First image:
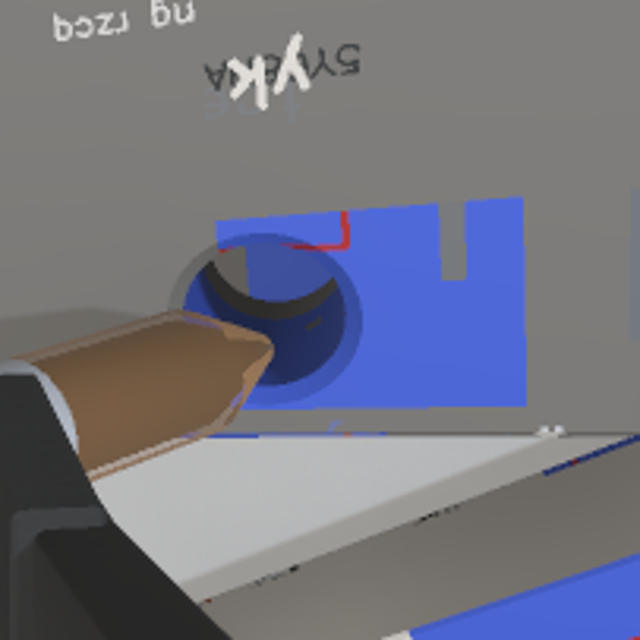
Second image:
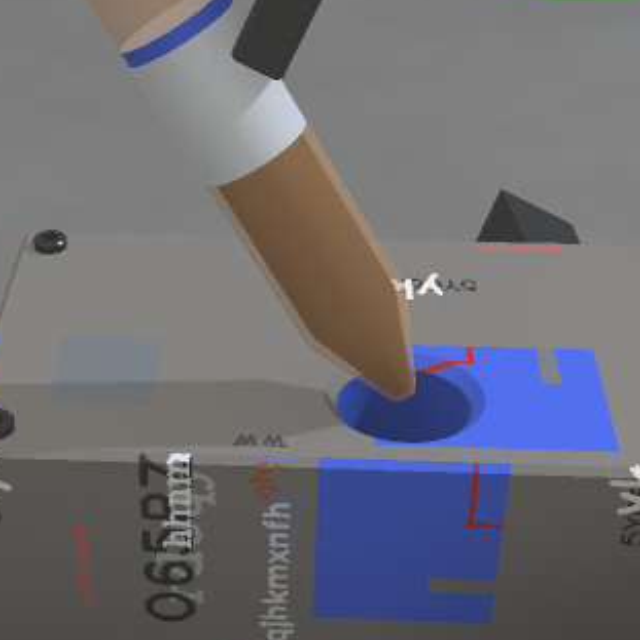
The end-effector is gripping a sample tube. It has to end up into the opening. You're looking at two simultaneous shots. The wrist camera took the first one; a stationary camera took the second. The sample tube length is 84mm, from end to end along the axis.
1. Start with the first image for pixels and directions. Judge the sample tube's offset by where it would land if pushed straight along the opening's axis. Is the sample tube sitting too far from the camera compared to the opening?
Yes
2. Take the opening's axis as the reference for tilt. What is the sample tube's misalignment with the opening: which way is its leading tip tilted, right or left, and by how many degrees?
Right, 32.2 degrees
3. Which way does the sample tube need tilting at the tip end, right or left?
Left
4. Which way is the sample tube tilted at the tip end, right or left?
Right
